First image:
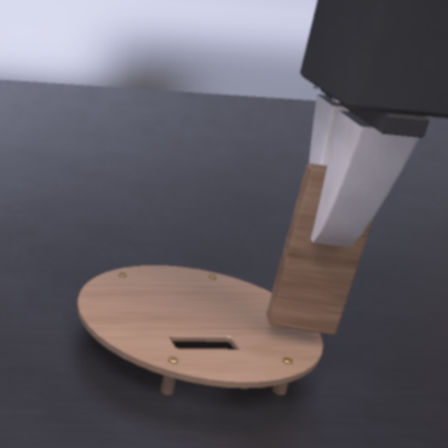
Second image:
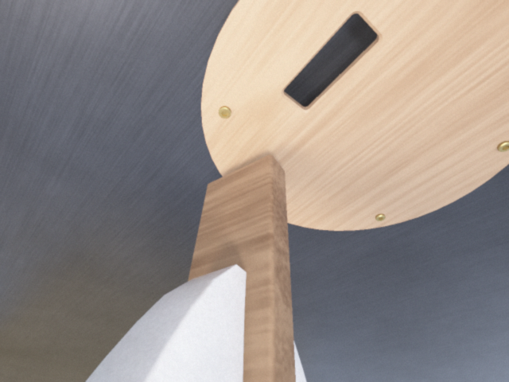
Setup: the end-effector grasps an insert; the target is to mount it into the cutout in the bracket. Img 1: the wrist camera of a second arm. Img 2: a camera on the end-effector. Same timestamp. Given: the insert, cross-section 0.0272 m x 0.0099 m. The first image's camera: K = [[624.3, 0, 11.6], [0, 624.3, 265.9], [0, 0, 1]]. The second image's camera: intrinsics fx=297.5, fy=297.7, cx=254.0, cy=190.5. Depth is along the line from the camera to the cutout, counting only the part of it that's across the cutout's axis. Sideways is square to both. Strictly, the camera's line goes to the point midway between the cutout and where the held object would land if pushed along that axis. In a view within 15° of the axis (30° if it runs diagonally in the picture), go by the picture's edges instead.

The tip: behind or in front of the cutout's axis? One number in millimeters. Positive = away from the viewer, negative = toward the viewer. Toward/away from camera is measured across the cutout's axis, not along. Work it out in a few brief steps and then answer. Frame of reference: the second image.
The second image: tip at (245, 177), cutout at (328, 68)
The first image: tip at (299, 325), cutout at (204, 342)
Let g be the gap along the axis, d the offset away from the second image's camera, and s the offset to the right in the second image
s ≈ -27.7 mm
In the second image it looks 22.2 mm out along the axis: 0.43 g + 0.85 d + 0.32 s = 22.2
In the first image it looks 16.5 mm out along the axis: 0.88 g + 0.45 d + 0.15 s = 16.5
Solving: g = 6.5 mm, d = 33.3 mm
Answer: 33.3
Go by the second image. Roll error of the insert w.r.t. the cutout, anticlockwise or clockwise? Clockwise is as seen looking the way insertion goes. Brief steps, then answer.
Across its tip, its midline runs from (217, 190) to (276, 162)
Matched to the cutout, that would run from (225, 196) to (268, 155)
So it's rolled about 19° clockwise
Answer: Clockwise
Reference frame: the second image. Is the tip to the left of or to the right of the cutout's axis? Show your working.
Tip at (245, 177), cutout at (328, 68)
Gap along the axis ≈ 6.8 mm
Pushed straight in, it lands at (246, 164)
Its miss has a component of 85.6 px to the left
Scale that way ≈ 3.09 px/mm
Offset = 85.6 / 3.09 = 27.7 mm
Answer: Left
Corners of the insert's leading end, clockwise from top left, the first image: (267, 316), (328, 326), (332, 335), (270, 324)
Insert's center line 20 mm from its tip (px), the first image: (311, 284)
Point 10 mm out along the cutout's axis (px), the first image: (208, 321)
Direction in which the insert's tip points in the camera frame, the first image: [-0.08, 0.91, 0.40]
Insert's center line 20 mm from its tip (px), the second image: (241, 221)
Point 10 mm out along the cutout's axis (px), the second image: (333, 84)
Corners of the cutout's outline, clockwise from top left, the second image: (356, 11), (382, 39), (306, 112), (281, 93)
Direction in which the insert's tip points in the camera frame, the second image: [0.04, -0.72, 0.70]
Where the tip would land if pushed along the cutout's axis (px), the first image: (295, 339)
